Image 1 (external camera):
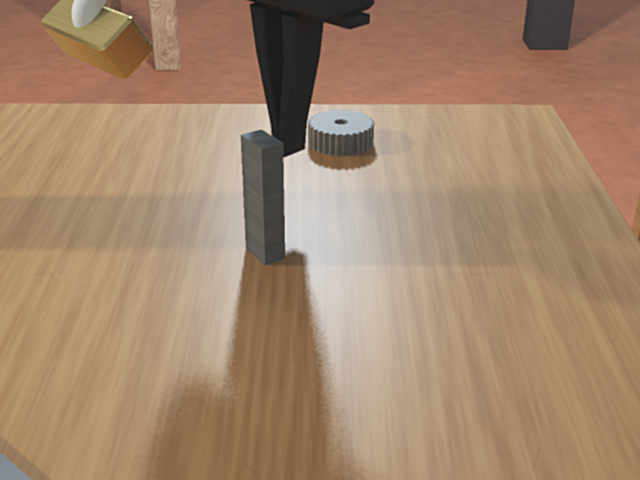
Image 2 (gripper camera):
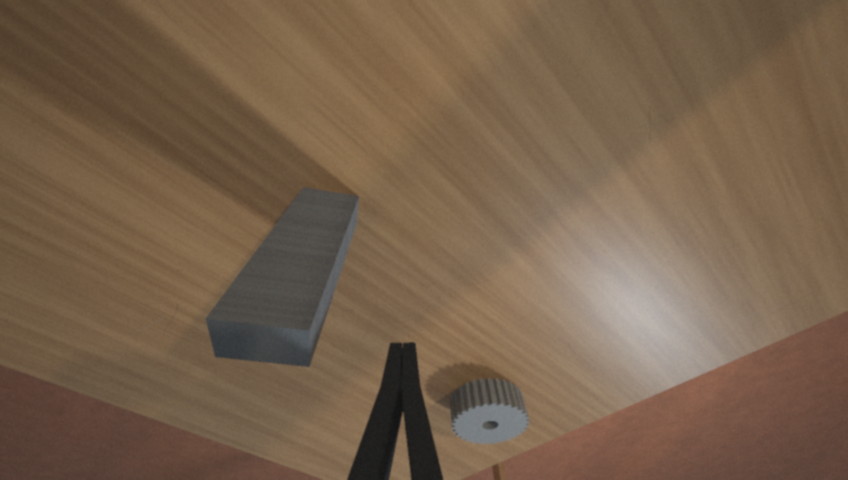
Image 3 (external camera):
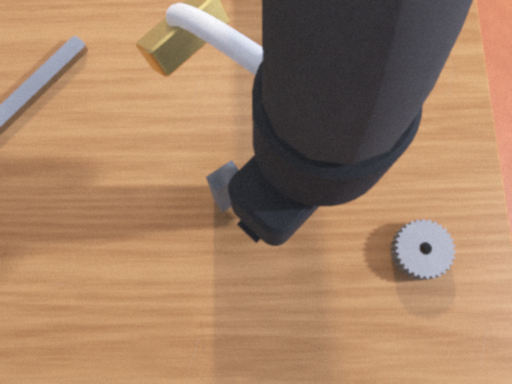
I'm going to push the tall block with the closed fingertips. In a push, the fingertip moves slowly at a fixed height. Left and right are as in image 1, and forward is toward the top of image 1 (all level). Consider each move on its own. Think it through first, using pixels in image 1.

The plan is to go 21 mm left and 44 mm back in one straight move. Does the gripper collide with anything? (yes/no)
Path of the gripper's tip: (289, 151) to (253, 180)
Height above the table: 43 mm to 43 mm
After 35 mm, a finger hits the tall block at (262, 129).
Answer: yes

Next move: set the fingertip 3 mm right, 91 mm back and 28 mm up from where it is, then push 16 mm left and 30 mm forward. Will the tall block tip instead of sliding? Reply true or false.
Center of mass: (263, 198)
Path: (288, 172) to (263, 149)
The push is 71 mm up, and the edge of the base is 12 mm past the center of mass.
Tipping takes table friction over about 0.2, and most tables have more.
Answer: true
